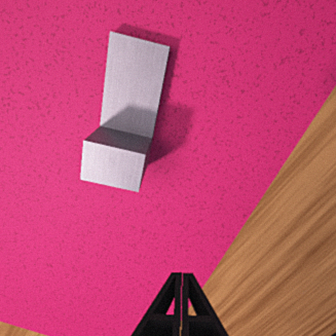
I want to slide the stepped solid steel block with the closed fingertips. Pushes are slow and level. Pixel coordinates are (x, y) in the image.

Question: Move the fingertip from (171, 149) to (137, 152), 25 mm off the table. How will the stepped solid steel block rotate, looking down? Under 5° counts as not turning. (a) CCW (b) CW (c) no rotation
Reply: b
